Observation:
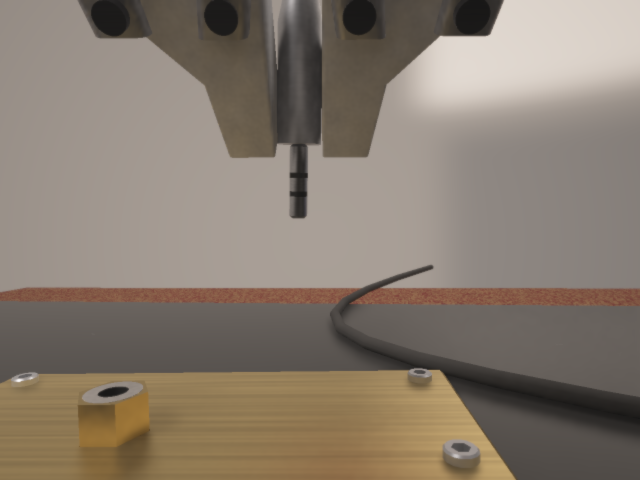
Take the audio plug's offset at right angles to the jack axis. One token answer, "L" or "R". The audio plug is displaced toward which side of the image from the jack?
R
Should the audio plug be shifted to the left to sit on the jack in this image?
Yes
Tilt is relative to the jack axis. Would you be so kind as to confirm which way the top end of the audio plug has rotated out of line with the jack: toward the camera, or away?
Toward
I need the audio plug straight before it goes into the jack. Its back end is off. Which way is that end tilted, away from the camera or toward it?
Toward the camera.
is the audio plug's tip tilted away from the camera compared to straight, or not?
yes
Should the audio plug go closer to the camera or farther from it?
Closer
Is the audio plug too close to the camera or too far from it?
Too far
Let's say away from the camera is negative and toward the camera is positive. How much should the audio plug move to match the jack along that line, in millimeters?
+16.6 mm
